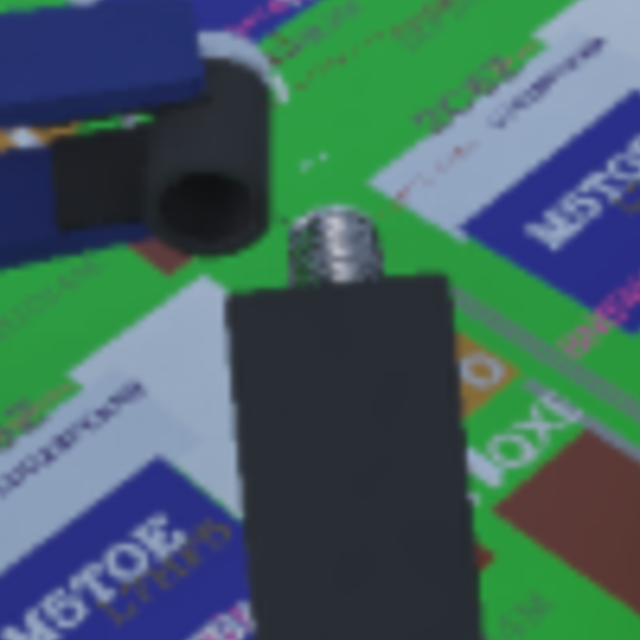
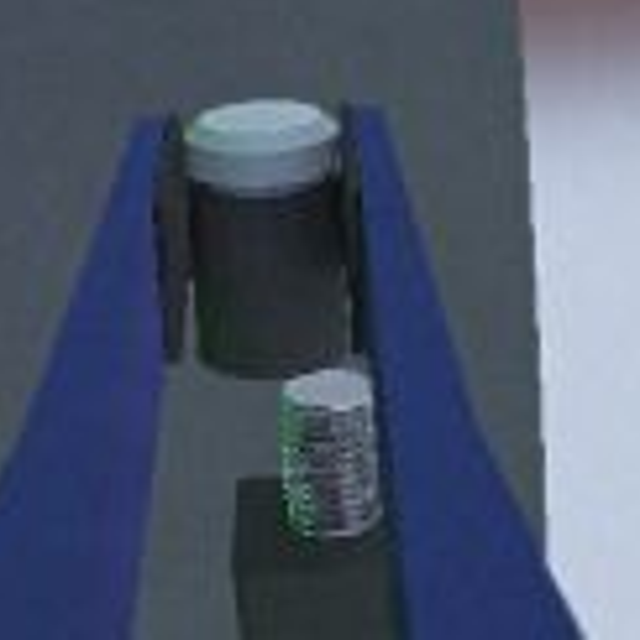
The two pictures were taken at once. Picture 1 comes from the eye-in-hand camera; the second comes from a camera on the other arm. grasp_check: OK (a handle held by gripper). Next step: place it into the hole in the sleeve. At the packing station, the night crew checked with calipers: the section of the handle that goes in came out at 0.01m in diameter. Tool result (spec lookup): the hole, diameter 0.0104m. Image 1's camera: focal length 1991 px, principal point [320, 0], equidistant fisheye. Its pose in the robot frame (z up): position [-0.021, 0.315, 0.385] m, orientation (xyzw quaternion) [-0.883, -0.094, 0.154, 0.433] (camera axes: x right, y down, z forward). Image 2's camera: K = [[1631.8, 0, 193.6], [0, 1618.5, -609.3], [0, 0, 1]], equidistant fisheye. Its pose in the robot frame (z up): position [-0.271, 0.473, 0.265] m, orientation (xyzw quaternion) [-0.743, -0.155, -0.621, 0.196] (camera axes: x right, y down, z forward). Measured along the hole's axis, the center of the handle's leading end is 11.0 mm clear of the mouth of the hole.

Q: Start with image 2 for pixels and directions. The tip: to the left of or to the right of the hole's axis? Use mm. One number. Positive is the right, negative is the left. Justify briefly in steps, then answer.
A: Tip at [327, 387], hole at [273, 350]
Gap along the axis ≈ 11.0 mm
Pushed straight in, it lands at [323, 297]
Its miss has a component of 52.6 px to the right
Scale that way ≈ 10.07 px/mm
Offset = 52.6 / 10.07 = 5.2 mm
Final answer: 5.2

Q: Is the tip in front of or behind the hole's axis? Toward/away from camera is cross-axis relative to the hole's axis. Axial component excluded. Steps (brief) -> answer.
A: Image 2: tip at [327, 387], hole at [273, 350]
Image 1: tip at [333, 238], hole at [207, 211]
Let g be the gap along the axis, d the offset away from image 2's camera, and s the offset to the right in image 2
s ≈ 5.2 mm
In image 2 it looks 4.6 mm out along the axis: 0.92 g - 0.4 d + 0.01 s = 4.6
In image 1 it looks 13.1 mm across the axis (right is positive): 0.99 d - 0.13 s = 13.1
Solving: g = 11.0 mm, d = 13.9 mm
Final answer: behind

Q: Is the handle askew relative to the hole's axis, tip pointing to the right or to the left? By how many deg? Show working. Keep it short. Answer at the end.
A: Tip at [327, 387]
30 mm back along its center line: [338, 606]
If it were straight, that would be at [337, 612]
The difference has a component of 1.1 px to the right
At about 9.12 px/mm, that's 1.1 / 9.12 = 0.1 mm
Its back end leans asin(0.1 / 30) = 0° that way
Final answer: 0°
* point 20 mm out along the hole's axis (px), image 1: [203, 343]
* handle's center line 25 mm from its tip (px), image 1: [349, 417]
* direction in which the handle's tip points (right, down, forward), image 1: [-0.06, -0.59, 0.81]
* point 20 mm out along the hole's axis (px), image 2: [282, 521]
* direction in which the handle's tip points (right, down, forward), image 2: [-0.06, -0.99, 0.14]
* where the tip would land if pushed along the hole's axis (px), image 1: [331, 168]

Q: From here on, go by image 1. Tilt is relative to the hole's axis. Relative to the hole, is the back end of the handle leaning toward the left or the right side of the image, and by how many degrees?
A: Toward the right side, 2 degrees

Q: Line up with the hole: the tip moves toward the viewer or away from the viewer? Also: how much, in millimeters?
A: 6.4 mm away

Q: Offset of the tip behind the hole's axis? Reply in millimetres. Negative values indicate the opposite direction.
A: -6.4
